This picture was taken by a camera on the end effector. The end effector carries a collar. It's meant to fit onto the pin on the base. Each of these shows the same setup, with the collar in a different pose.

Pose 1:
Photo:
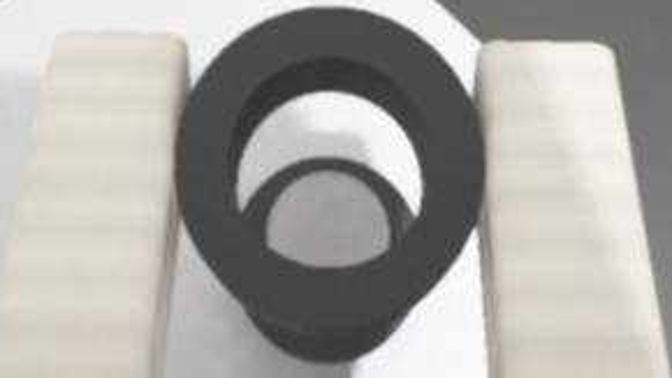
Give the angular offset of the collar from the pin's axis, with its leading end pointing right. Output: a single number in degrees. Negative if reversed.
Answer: 0
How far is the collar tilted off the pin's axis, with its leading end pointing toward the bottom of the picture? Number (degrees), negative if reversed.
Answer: 0
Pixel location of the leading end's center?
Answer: (329, 185)
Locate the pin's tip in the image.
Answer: (328, 233)
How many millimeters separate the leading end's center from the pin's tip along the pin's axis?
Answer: Unclear when looking along the axis: roughly 20 to 33 mm. A look from the side would help.

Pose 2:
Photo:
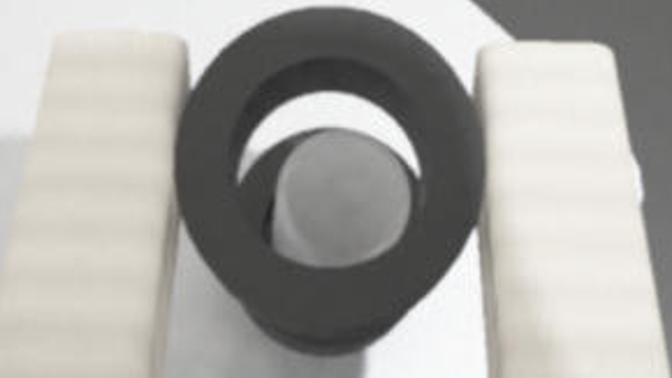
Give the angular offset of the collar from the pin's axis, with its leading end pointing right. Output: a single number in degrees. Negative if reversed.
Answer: 3
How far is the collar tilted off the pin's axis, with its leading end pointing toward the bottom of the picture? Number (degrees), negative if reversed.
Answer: -2
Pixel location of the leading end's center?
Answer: (329, 185)
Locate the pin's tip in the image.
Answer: (343, 195)
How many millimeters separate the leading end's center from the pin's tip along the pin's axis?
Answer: Unclear when looking along the axis: roughly 9 to 20 mm. A look from the side would help.

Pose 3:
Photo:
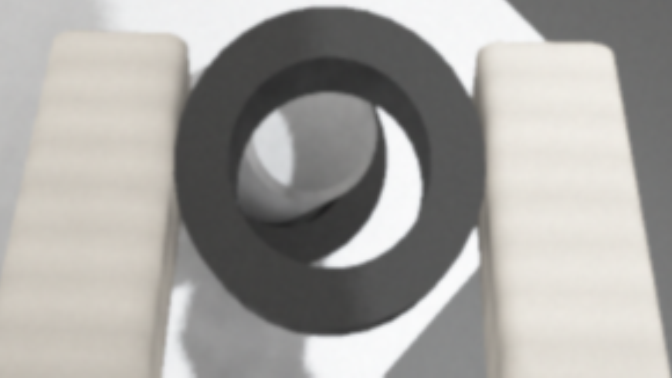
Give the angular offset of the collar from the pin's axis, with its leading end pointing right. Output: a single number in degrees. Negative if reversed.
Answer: 8
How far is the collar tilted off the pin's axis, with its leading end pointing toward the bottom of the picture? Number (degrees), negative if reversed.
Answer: 4
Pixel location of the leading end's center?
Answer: (329, 185)
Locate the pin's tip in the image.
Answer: (311, 129)
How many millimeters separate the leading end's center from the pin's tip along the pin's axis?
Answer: Unclear when looking along the axis: roughly 6 to 18 mm. A look from the side would help.

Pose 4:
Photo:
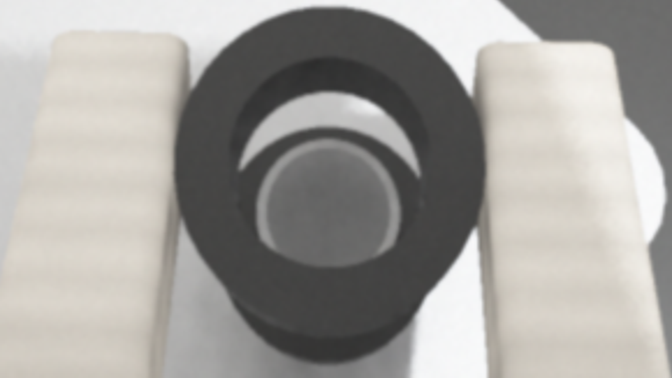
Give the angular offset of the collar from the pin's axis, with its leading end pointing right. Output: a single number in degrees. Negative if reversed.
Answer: 0
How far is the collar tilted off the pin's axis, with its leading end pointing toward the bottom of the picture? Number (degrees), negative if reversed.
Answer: 0
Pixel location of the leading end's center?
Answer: (329, 185)
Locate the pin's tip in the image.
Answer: (328, 211)
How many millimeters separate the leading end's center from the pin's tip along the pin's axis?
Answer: Unclear when looking along the axis: roughly 3 to 14 mm. A look from the side would help.

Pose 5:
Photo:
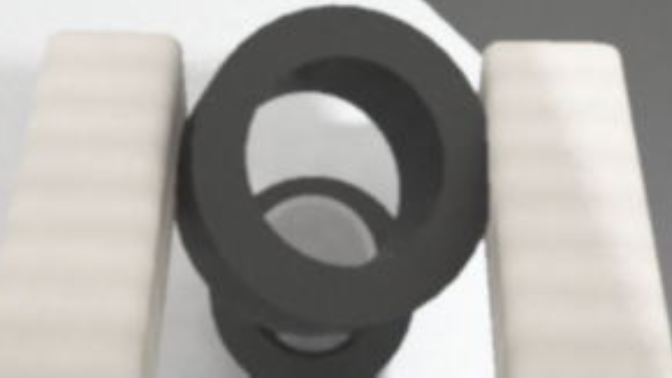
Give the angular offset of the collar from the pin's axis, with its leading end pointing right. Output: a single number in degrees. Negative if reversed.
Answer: -12
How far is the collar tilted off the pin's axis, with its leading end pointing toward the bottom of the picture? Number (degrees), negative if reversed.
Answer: 1
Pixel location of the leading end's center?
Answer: (310, 185)
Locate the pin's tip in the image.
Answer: (311, 264)
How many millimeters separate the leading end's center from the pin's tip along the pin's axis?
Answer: Unclear when looking along the axis: roughly 12 to 24 mm. A look from the side would help.

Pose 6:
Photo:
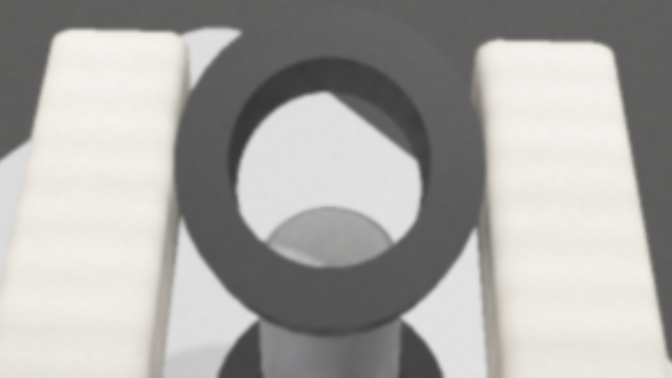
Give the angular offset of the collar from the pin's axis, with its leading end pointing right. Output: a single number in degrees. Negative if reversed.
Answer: 0
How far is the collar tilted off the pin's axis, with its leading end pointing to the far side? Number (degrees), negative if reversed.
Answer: 29
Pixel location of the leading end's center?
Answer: (329, 185)
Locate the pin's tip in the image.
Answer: (329, 262)
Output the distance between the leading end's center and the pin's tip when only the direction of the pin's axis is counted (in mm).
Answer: 9.0 mm

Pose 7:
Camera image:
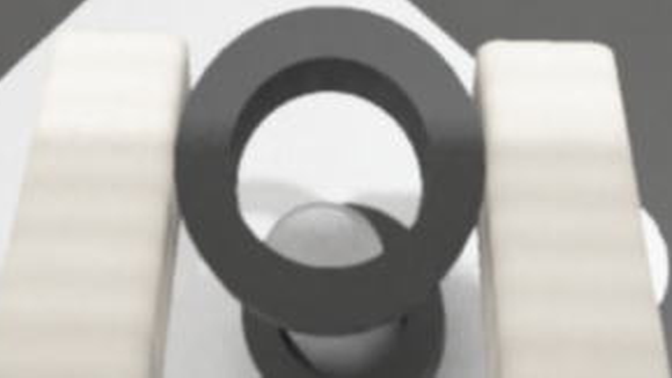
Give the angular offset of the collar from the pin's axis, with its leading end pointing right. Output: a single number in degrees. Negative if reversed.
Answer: -6
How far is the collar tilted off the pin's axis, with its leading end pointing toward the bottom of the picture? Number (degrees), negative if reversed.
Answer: -6
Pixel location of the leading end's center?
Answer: (329, 185)
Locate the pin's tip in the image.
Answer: (320, 264)
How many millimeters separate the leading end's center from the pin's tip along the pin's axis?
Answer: Unclear when looking along the axis: roughly 16 to 28 mm. A look from the side would help.

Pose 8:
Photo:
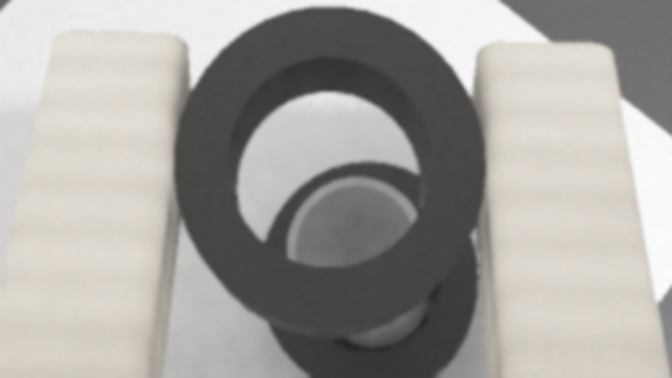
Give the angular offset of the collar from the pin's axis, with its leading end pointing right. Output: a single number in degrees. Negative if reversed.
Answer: -4
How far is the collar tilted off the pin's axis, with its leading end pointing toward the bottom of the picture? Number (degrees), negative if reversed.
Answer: -1
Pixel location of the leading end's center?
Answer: (329, 185)
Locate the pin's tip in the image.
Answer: (356, 249)
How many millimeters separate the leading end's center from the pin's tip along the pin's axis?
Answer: Unclear when looking along the axis: roughly 5 to 17 mm. A look from the side would help.
